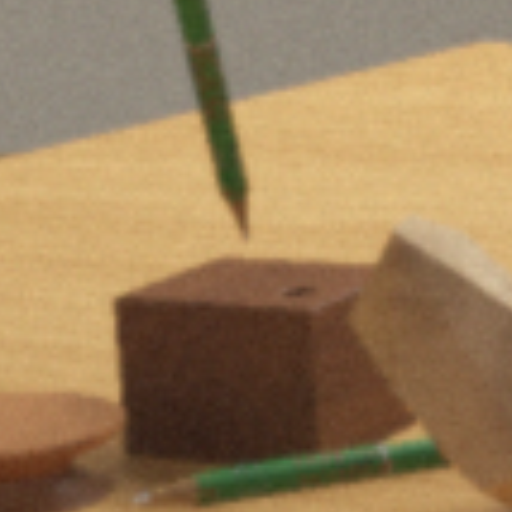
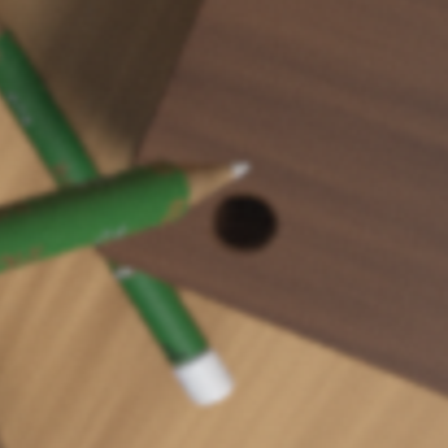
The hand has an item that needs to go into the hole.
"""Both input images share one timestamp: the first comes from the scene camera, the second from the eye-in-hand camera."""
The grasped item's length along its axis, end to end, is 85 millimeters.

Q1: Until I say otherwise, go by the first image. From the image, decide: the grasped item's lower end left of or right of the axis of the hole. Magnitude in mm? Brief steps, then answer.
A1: Leading end at (246, 240), hole at (297, 291)
Gap along the axis ≈ 12.0 mm
Pushed straight in, it lands at (249, 291)
Its miss has a component of 47.4 px left
Scale that way ≈ 4.32 px/mm
Offset = 47.4 / 4.32 = 11.0 mm
So: 11.0 mm left
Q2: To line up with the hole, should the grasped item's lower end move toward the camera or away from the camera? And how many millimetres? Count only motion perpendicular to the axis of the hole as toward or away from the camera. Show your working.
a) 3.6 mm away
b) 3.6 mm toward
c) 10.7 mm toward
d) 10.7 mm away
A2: The first image: leading end at (246, 240), hole at (297, 291)
The second image: leading end at (246, 166), hole at (242, 222)
Let g be the gap along the axis, d the offset away from the first image's camera, and s the offset to the right in the first image
s ≈ -11.0 mm
In the first image it looks 12.5 mm out along the axis: 0.98 g + 0.2 d = 12.5
In the second image it looks -2.4 mm across the axis (right is positive): 0.86 d + 0.5 s = -2.4
Solving: g = 12.0 mm, d = 3.6 mm
So: b
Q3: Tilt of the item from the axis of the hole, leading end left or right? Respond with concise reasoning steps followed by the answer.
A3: Leading end at (246, 240)
50 mm back along its center line: (206, 69)
If it were straight, that would be at (231, 26)
The difference has a component of 26.9 px left
At about 4.42 px/mm, that's 26.9 / 4.42 = 6.1 mm
Its tail end leans asin(6.1 / 50) = 7° that way, so its leading end points right
So: Right
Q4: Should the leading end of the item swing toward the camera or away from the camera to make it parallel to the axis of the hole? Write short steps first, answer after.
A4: If it were straight, the item would be seen about 79° from end-on
It's seen about 51° from end-on
Its tail end leans 79 - 51 = 28° toward the camera, so its leading end points away from the camera
So: Toward
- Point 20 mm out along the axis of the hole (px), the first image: (291, 206)
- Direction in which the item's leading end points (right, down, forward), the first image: [0.21, 0.82, 0.53]
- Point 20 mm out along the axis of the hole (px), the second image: (217, 275)
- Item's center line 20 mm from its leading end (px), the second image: (131, 200)
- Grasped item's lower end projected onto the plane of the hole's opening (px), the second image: (259, 139)
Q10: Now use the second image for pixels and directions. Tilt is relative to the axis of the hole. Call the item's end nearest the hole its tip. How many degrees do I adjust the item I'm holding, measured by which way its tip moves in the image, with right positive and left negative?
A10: -28°
